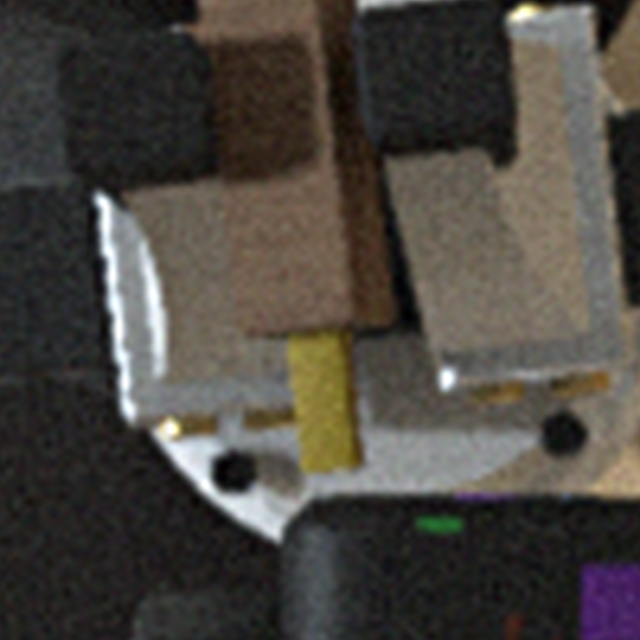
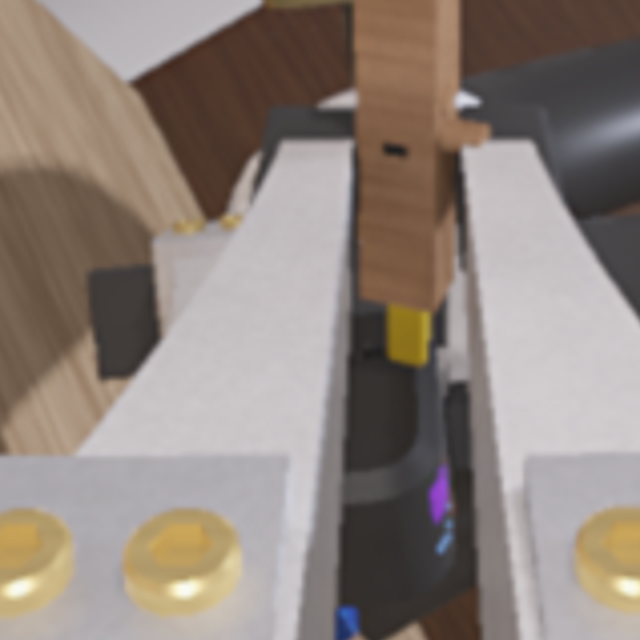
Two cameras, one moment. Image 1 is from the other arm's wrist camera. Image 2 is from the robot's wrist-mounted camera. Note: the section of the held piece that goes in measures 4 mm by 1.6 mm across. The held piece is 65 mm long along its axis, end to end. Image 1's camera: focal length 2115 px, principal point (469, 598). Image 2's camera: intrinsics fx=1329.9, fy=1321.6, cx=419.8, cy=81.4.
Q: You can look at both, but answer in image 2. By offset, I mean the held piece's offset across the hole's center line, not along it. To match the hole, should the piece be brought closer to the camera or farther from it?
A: Farther
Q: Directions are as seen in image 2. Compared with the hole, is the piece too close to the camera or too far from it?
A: Too close
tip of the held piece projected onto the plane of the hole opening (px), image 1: (334, 494)
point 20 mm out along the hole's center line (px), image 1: (379, 171)
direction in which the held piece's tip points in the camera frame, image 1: [0.11, 0.99, 0.05]
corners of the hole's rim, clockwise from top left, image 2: (361, 347), (401, 343), (401, 355), (360, 359)
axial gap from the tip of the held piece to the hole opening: 1 mm
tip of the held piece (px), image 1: (334, 471)
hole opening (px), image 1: (379, 494)
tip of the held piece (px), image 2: (408, 358)
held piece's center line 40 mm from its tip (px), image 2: (407, 14)
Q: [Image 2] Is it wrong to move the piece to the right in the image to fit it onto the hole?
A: Yes
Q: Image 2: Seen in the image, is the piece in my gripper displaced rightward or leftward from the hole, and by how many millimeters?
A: Rightward, 3 mm
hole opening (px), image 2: (381, 351)
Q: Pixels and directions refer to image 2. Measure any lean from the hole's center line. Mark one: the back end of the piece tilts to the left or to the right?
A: right
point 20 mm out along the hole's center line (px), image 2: (356, 196)
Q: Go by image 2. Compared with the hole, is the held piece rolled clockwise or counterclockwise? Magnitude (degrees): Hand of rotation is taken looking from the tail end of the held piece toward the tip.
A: Unclear from this view: somewhere between 40.0° clockwise and 2.0° counterclockwise. A closer look or another angle would help.
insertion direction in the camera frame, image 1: [0.00, 1.00, 0.05]
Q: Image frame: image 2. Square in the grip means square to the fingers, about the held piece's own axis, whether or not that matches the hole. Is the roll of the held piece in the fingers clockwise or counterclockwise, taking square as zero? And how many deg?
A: Unclear from this view: probably between 34.0° clockwise and 8.0° counterclockwise. A closer look or another angle would help.
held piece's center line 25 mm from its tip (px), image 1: (288, 79)
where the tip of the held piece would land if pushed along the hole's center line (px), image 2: (409, 368)
